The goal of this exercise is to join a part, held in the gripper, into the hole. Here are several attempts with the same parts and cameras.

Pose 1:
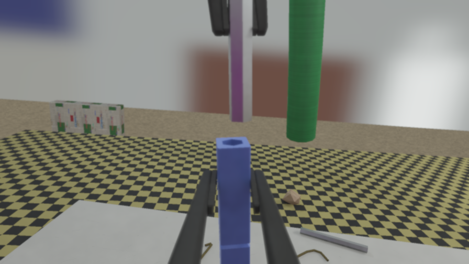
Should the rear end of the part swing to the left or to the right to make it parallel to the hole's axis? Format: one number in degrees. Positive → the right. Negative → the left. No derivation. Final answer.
0
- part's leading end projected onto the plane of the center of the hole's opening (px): [240, 142]
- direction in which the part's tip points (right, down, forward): [0.01, 0.96, 0.27]

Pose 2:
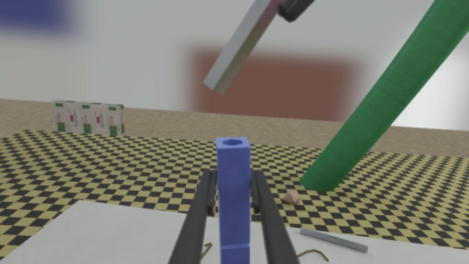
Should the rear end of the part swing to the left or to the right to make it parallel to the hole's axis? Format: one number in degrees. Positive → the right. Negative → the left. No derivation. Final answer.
-34
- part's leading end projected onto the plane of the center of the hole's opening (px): [215, 150]
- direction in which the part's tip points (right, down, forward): [-0.56, 0.78, 0.27]

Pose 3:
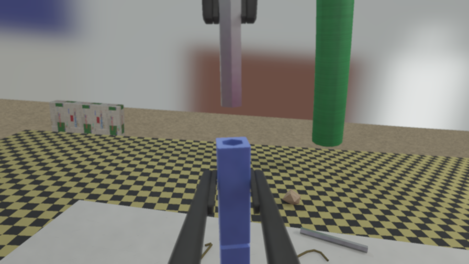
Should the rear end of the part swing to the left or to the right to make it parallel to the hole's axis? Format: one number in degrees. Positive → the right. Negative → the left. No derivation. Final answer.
0
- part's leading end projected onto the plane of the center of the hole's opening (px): [231, 138]
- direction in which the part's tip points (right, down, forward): [0.01, 0.96, 0.27]

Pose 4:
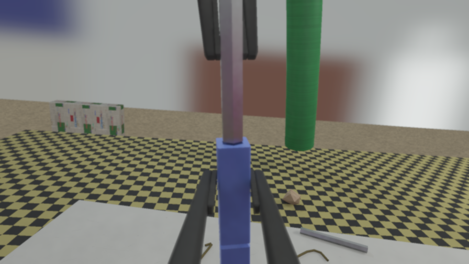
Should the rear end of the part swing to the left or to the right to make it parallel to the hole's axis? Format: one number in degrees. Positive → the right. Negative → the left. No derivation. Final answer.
0
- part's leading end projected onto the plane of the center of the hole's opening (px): [232, 142]
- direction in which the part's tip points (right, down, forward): [0.01, 0.96, 0.27]

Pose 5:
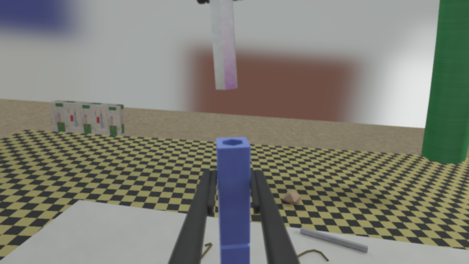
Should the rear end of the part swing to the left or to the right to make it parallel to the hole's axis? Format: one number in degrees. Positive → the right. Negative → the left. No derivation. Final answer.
2
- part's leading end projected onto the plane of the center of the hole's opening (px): [227, 140]
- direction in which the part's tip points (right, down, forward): [0.05, 0.96, 0.27]

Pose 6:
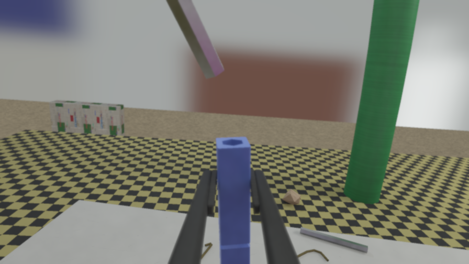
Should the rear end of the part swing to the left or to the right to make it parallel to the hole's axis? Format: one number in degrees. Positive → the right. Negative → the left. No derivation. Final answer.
23
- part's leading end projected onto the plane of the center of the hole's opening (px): [216, 137]
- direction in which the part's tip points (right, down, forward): [0.39, 0.77, 0.51]

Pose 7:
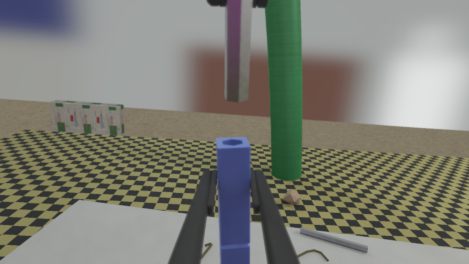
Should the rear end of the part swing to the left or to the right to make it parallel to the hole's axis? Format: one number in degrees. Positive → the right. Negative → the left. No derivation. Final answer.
-2
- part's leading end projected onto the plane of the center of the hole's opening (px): [236, 146]
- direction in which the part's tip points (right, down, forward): [-0.02, 0.89, 0.46]

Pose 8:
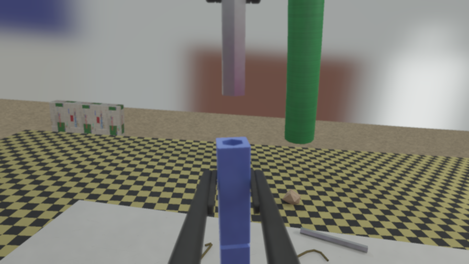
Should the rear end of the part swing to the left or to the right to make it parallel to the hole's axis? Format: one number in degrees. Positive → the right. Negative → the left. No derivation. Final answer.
-1
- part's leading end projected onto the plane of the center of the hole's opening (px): [234, 145]
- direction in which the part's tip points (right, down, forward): [0.00, 0.96, 0.26]
